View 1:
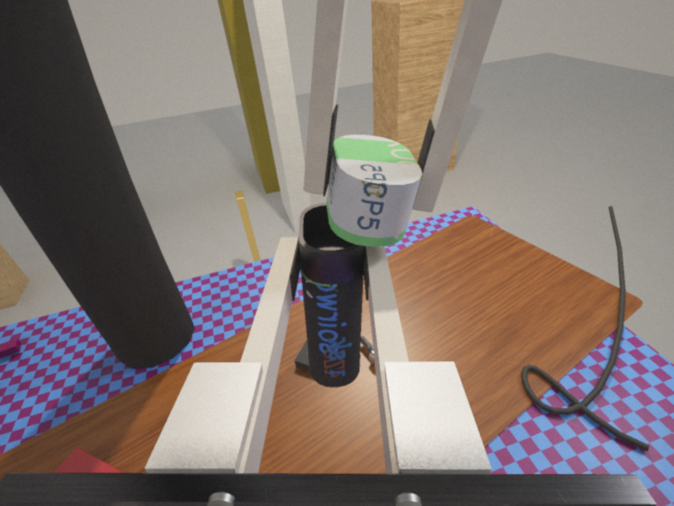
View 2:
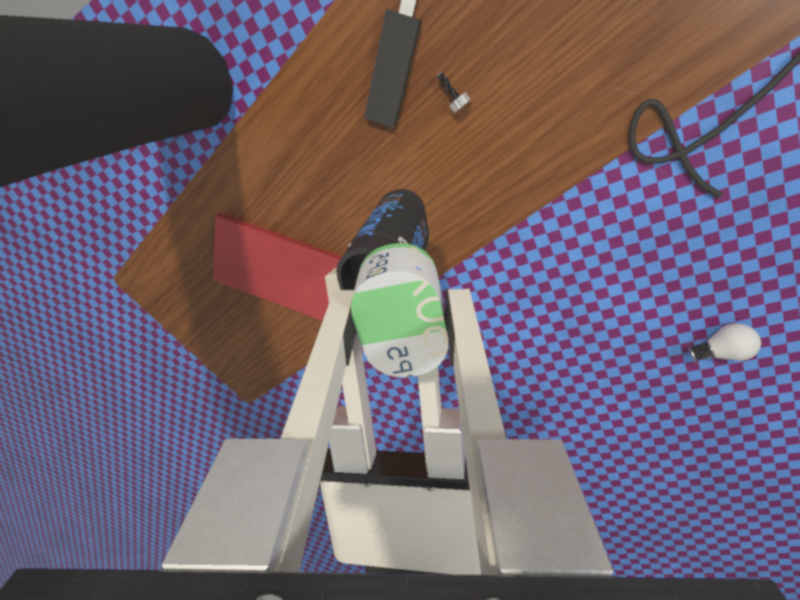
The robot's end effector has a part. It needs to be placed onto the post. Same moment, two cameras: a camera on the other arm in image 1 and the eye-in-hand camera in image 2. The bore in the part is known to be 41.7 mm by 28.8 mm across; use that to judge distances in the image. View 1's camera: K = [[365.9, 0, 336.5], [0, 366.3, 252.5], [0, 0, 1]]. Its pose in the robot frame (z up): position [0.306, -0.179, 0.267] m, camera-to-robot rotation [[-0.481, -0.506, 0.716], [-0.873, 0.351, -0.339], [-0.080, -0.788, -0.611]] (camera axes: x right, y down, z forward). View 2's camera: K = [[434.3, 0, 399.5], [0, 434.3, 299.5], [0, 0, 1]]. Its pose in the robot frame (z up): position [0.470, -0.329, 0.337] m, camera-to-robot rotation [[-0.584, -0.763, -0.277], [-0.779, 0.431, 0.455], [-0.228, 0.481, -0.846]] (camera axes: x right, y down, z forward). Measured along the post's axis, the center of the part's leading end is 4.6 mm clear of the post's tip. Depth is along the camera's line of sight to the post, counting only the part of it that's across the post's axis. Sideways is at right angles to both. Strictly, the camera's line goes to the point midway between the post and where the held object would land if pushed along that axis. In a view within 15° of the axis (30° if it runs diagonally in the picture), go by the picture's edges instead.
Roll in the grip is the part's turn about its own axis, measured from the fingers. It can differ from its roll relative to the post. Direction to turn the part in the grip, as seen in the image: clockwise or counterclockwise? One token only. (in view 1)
clockwise
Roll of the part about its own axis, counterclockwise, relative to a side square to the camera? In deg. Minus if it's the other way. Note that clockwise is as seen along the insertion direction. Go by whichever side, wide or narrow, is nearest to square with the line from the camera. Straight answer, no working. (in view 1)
15
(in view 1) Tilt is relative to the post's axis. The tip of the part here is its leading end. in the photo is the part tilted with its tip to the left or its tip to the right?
left
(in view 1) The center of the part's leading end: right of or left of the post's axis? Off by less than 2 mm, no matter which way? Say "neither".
Right
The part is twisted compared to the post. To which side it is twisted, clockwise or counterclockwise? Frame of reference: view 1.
Counterclockwise
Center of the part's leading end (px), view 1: [364, 215]
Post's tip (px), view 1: [330, 225]
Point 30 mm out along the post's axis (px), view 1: [329, 160]
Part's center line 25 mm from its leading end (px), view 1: [375, 161]
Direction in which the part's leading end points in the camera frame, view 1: [-0.12, 0.78, 0.61]
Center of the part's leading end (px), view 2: [402, 293]
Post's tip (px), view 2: [371, 291]
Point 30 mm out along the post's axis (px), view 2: [353, 328]
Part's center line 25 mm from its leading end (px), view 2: [400, 325]
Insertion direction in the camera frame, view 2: [0.16, -0.48, 0.86]
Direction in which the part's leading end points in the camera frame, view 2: [0.03, -0.47, 0.88]
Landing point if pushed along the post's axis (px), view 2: [404, 288]
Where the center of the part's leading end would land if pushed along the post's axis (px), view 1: [363, 224]
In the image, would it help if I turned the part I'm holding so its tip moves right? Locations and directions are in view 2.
Yes
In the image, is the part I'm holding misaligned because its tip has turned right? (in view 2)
No
